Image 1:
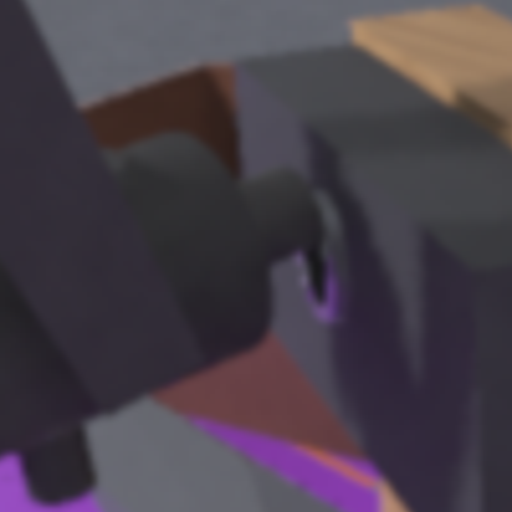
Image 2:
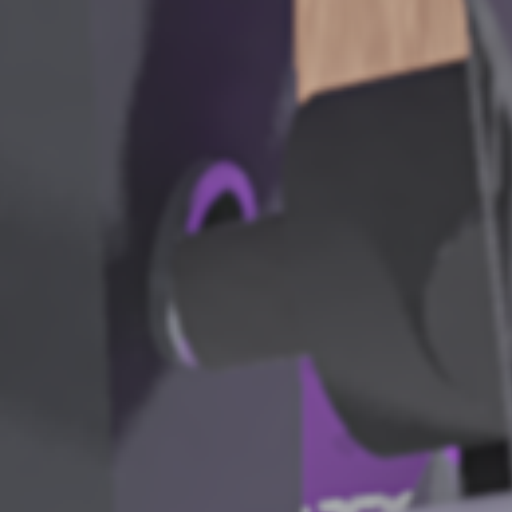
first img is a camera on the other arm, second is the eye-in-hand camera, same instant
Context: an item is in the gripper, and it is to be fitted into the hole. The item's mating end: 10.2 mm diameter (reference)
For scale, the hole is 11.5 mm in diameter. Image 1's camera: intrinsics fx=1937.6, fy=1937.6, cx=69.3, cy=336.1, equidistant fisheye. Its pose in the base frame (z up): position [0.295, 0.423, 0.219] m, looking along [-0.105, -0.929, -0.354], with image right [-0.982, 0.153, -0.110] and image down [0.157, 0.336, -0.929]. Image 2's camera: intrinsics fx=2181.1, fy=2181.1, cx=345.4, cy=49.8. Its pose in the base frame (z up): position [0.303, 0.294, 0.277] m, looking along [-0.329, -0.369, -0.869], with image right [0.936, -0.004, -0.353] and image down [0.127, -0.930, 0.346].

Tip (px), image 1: [296, 206]
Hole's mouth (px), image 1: [314, 259]
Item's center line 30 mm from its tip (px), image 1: [65, 300]
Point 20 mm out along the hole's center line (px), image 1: [143, 285]
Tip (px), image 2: [201, 302]
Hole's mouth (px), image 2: [217, 264]
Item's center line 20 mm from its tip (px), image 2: [467, 250]
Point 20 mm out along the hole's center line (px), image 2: [476, 309]
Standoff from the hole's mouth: 0.2 cm
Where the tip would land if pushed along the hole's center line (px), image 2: [178, 298]
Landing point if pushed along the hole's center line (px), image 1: [311, 204]

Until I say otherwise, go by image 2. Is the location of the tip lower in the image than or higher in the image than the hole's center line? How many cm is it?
Lower, 0.3 cm

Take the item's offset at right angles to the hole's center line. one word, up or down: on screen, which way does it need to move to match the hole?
up

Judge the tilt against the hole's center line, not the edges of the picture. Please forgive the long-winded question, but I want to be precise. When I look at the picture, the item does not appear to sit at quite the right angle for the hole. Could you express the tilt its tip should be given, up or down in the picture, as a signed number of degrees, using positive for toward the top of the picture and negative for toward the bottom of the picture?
+19°

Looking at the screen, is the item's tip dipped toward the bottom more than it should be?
Yes

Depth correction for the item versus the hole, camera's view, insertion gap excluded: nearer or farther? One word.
farther

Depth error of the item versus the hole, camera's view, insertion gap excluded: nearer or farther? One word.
nearer

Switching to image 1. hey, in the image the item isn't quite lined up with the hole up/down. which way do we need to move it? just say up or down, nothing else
down

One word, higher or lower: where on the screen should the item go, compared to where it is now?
lower
